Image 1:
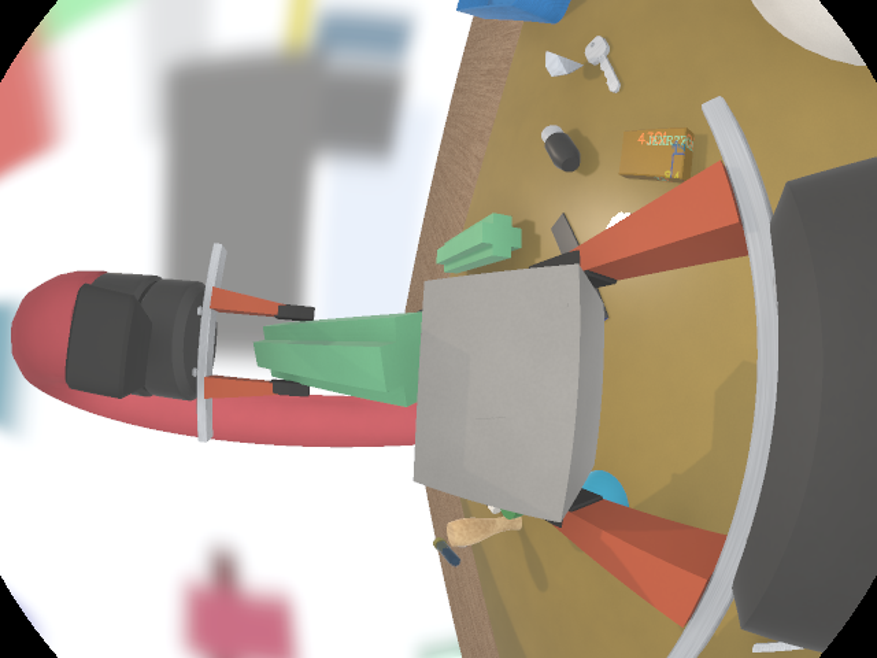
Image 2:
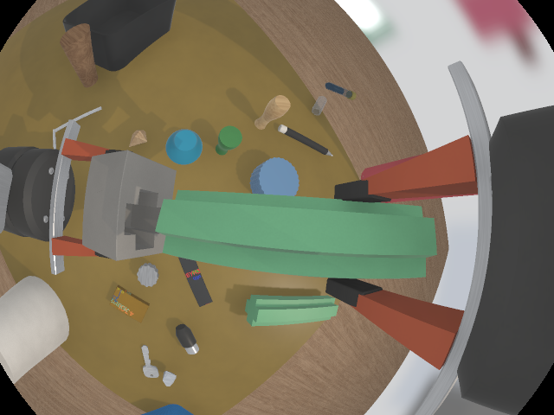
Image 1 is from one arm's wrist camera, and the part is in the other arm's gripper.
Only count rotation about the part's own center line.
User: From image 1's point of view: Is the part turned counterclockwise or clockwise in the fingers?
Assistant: Counterclockwise

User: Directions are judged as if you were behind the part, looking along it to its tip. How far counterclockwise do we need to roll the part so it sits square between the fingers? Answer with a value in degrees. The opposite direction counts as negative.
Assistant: 15.8

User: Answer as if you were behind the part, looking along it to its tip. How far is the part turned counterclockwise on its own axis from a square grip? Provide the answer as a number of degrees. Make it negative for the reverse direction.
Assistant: -15.8

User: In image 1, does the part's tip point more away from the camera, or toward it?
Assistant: Toward
